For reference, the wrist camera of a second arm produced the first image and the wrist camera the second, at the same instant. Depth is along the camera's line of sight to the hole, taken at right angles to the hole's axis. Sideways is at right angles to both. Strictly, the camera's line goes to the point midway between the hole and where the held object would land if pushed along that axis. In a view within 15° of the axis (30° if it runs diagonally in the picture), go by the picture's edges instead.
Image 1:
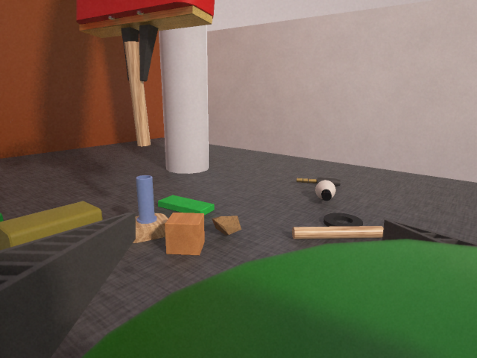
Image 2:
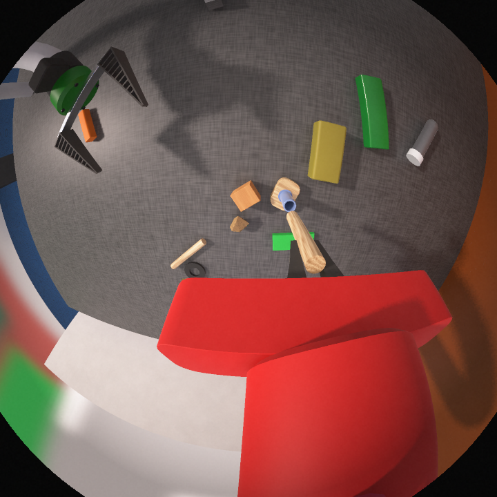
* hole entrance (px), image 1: [144, 177]
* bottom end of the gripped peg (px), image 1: [144, 144]
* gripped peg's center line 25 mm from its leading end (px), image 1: [140, 116]
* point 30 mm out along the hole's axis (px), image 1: [141, 144]
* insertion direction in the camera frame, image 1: [-0.01, 0.96, 0.26]
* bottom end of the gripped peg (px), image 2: [292, 216]
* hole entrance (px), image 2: [289, 206]
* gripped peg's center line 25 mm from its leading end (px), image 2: [296, 225]
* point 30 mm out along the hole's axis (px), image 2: [294, 215]
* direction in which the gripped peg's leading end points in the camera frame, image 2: [0.07, -0.45, 0.89]
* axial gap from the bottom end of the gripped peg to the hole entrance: 30 mm
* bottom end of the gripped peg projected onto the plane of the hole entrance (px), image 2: [288, 206]
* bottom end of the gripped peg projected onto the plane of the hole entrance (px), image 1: [146, 177]
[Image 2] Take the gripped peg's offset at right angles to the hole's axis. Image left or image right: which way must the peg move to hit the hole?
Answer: Image right
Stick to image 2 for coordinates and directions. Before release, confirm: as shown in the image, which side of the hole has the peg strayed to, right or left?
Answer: Left
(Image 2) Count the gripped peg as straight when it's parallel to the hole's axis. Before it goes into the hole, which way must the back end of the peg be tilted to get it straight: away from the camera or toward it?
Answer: The back end must be tilted 4° away from the camera.
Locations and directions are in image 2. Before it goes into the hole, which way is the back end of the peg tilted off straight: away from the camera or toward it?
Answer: The back end is tilted 4° toward the camera.
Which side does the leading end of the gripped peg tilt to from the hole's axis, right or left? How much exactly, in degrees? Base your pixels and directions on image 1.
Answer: 3° right
